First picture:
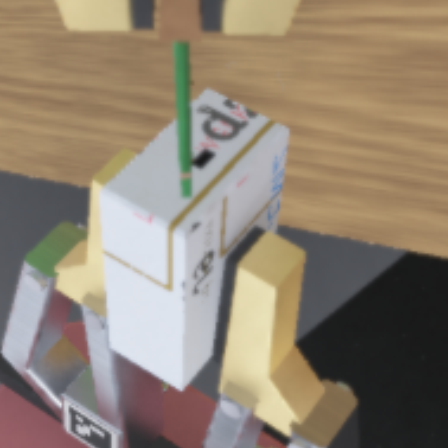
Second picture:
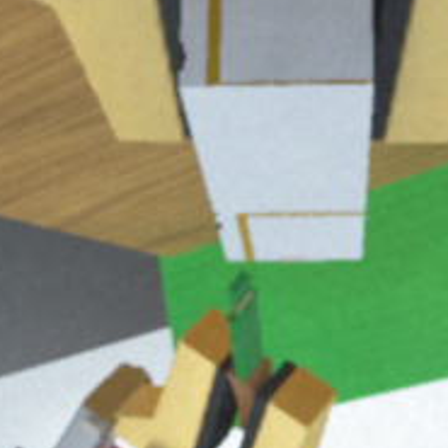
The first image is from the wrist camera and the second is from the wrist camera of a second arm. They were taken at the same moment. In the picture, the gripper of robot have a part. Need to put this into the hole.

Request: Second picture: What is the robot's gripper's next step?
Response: Swing the part's tail end 2° right and 6° away from the camera, pivoting on its tip. Roll it 35° clockwise, as seen from its tail end. Shift the part 9 mm right and 13 mm away from the camera. Then push it straight in.
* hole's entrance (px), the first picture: [203, 158]
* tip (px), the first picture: [186, 189]
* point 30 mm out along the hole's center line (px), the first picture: [209, 2]
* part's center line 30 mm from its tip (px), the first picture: [181, 35]
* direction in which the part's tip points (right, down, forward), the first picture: [-0.01, 0.53, 0.85]
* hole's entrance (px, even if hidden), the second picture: [286, 149]
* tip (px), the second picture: [238, 281]
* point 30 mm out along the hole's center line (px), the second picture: [294, 237]
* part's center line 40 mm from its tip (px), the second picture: [252, 384]
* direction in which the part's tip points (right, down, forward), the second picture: [-0.01, -0.33, -0.94]
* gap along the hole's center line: 9 mm
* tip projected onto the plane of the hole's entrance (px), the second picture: [232, 256]
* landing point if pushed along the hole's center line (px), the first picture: [185, 232]
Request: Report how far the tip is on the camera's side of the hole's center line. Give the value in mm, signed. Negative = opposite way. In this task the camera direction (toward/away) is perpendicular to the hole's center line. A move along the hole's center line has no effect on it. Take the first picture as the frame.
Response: 15
